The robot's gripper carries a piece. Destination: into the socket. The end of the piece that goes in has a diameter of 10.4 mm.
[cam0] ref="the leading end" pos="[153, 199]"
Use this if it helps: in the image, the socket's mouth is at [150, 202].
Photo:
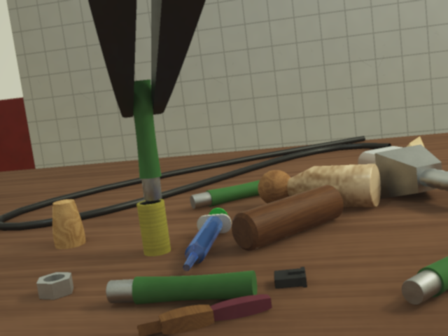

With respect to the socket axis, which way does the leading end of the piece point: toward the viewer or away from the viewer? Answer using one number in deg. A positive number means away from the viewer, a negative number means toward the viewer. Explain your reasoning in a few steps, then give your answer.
If it were straight, the piece would be seen about 79° from end-on
It's seen about 80° from end-on
Its top leans 80 - 79 = 1° away from the viewer, so its leading end points toward the viewer
=> -1
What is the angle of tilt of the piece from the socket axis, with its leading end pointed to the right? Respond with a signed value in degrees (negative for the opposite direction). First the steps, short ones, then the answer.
Leading end at [153, 199]
50 mm back along its center line: [143, 113]
If it were straight, that would be at [140, 113]
The difference has a component of 2.5 px to the right
At about 1.77 px/mm, that's 2.5 / 1.77 = 1.4 mm
Its top leans asin(1.4 / 50) = 2° that way, so its leading end points to the left
=> -2
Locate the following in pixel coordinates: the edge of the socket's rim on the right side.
[160, 200]
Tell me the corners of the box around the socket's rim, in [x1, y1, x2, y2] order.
[140, 199, 160, 204]
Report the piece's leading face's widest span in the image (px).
17 px
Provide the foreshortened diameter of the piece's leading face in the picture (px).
3 px
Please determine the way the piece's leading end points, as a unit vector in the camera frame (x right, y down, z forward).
[0.10, 0.99, 0.14]
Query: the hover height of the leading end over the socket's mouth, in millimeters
1.7 mm
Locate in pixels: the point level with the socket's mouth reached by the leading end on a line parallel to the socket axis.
[153, 201]
